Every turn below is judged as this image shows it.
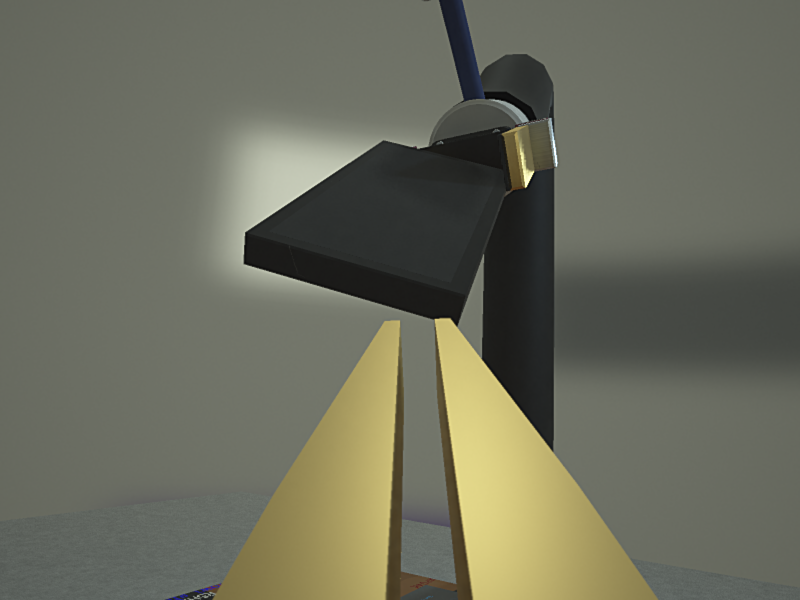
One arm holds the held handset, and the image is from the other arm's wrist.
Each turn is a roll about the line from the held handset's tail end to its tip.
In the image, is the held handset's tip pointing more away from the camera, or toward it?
Toward
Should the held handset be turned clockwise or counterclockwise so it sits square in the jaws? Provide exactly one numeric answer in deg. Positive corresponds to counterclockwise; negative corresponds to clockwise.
25
